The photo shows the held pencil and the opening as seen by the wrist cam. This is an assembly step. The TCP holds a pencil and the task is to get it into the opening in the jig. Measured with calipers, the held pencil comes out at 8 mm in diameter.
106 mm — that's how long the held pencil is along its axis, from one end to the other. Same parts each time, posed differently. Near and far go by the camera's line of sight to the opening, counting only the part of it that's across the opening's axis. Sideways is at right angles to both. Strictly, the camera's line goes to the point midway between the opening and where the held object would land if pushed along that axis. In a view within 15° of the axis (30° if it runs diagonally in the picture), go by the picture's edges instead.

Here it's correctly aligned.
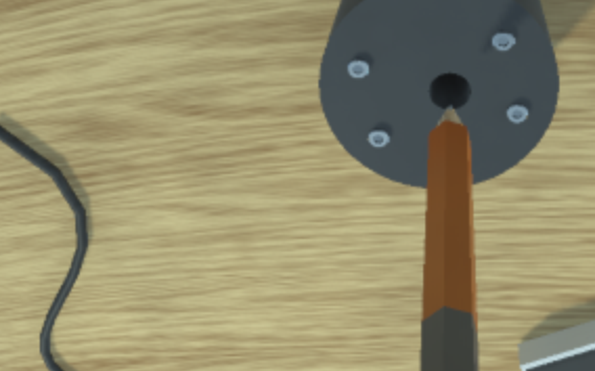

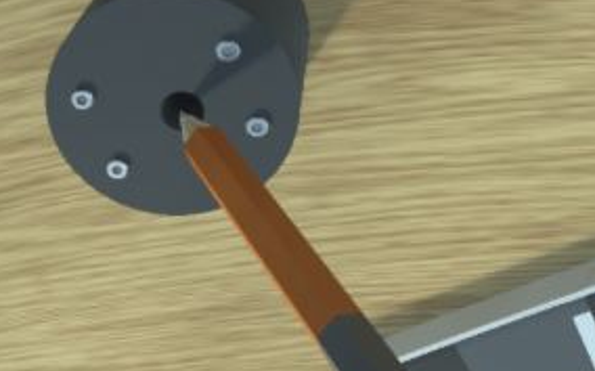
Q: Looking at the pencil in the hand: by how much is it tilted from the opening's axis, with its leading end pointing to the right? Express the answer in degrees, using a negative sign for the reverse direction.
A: -25

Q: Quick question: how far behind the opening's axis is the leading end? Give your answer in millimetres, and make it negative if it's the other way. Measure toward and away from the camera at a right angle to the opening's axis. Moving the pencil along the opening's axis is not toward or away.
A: 0

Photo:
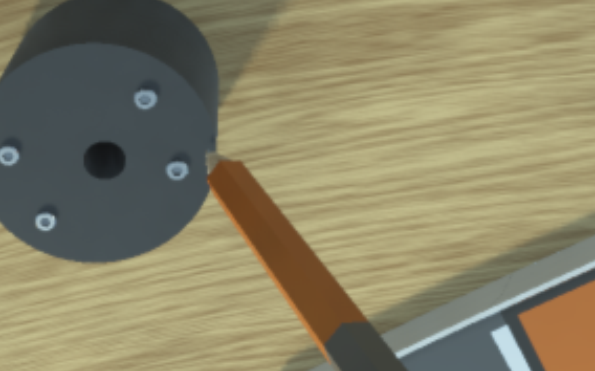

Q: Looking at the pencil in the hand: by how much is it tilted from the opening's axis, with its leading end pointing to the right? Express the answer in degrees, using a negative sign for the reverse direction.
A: -16

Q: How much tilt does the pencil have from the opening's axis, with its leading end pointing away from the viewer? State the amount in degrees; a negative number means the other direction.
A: 6
